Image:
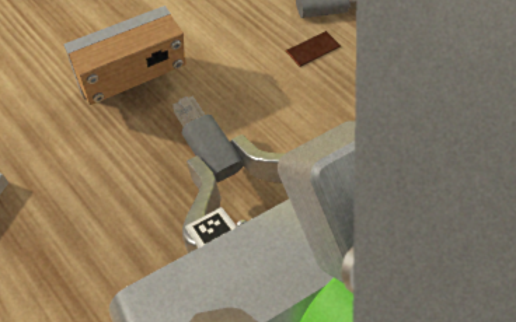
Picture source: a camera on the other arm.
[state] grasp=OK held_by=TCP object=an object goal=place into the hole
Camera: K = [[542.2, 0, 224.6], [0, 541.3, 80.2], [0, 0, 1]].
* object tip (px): [183, 103]
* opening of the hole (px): [157, 58]
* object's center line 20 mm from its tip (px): [201, 131]
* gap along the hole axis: 30.0 mm
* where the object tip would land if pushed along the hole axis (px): [158, 64]
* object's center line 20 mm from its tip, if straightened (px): [200, 132]

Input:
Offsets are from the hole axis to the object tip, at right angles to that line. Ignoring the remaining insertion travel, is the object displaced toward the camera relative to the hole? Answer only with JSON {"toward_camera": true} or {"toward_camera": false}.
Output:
{"toward_camera": false}

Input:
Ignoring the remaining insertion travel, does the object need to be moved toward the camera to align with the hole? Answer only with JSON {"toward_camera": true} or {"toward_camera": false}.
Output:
{"toward_camera": true}

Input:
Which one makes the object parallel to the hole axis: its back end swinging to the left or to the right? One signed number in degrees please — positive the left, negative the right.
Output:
1
